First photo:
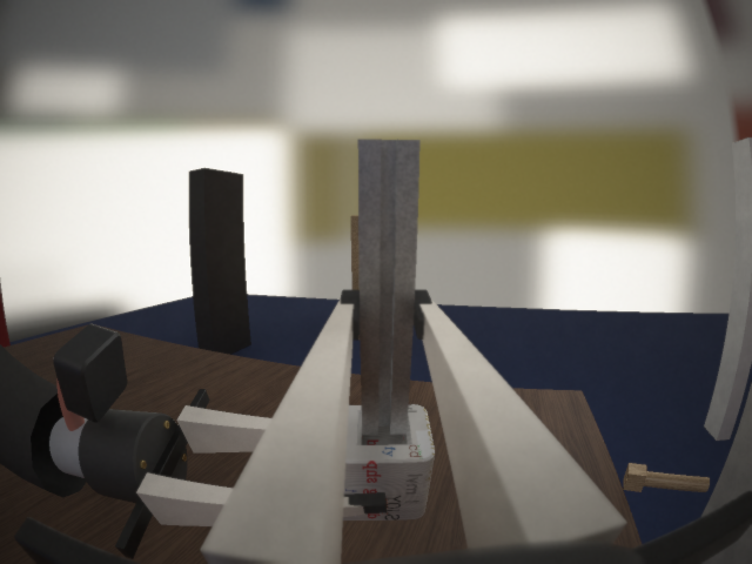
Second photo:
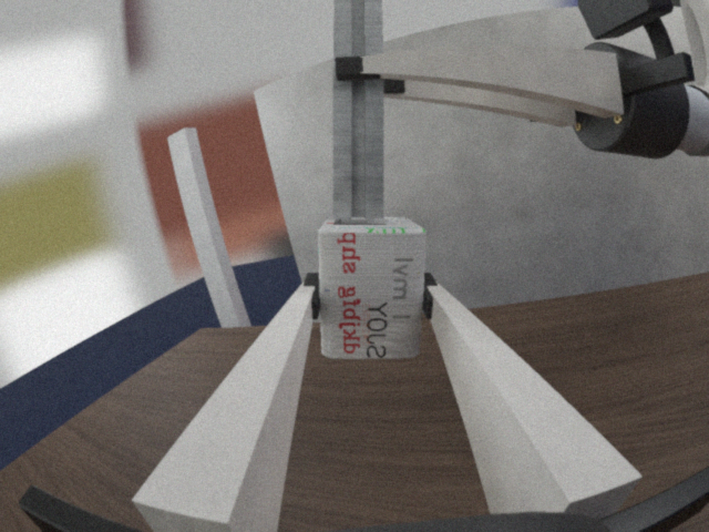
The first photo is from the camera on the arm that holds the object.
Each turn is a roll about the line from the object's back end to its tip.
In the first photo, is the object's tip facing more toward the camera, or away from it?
Away
